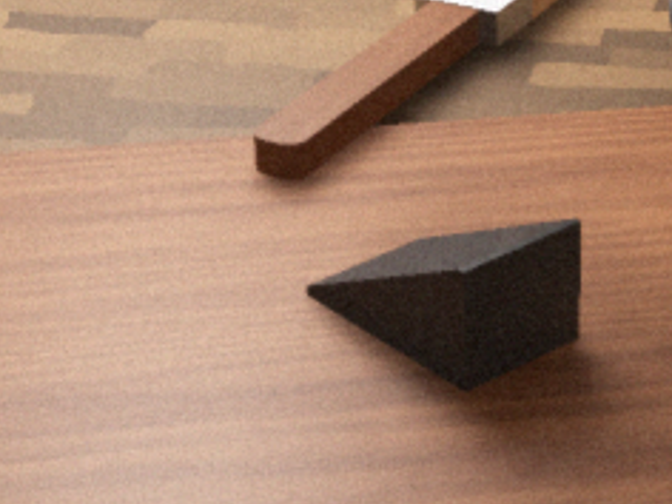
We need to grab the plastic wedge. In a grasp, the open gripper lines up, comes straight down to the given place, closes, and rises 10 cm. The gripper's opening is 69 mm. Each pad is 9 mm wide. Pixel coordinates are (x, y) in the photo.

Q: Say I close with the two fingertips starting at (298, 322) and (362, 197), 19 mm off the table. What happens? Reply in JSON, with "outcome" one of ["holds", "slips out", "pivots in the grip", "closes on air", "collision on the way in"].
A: {"outcome": "closes on air"}
